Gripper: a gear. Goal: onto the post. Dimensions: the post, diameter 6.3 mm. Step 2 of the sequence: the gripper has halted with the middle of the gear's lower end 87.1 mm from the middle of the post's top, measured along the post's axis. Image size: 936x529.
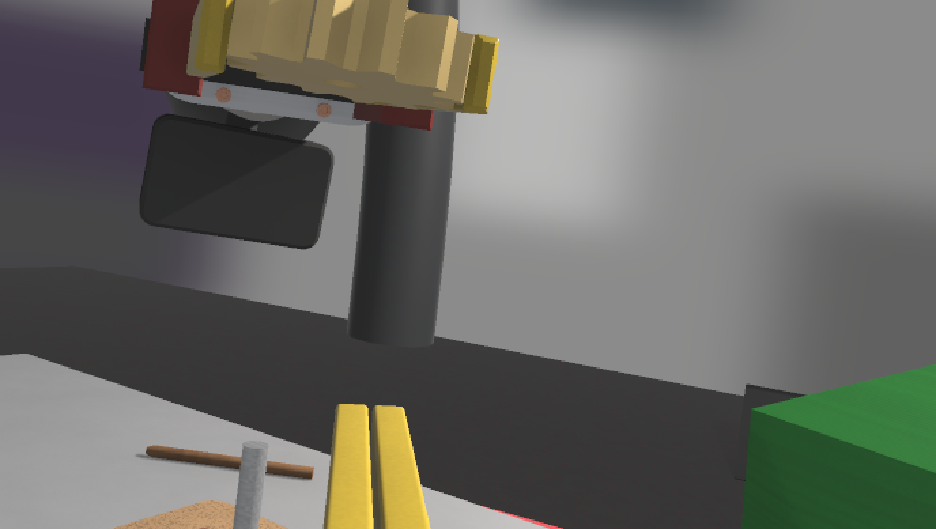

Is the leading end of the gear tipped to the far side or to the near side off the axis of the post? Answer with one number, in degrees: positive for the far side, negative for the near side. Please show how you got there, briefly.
Leading end at (343, 83)
10 mm back along its center line: (351, 36)
If it were straight, that would be at (348, 36)
The difference has a component of 0.1 px to the far side
At about 0.9 px/mm, that's 0.1 / 0.9 = 0.1 mm
Its upper end leans asin(0.1 / 10) = 1° that way, so its leading end points to the near side
Final answer: -1
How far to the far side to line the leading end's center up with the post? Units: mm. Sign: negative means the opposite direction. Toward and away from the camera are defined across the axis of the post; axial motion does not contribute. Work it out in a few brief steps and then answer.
Leading end at (343, 83), post at (256, 444)
Gap along the axis ≈ 87.1 mm
Pushed straight on, it lands at (292, 499)
Its miss has a component of 50.7 px to the near side
Scale that way ≈ 1.48 px/mm
Offset = 50.7 / 1.48 = 34.3 mm
Final answer: +34.3
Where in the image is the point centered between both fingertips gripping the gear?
(355, 52)
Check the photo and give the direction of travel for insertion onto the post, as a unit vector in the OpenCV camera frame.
[-0.12, 0.99, 0.01]
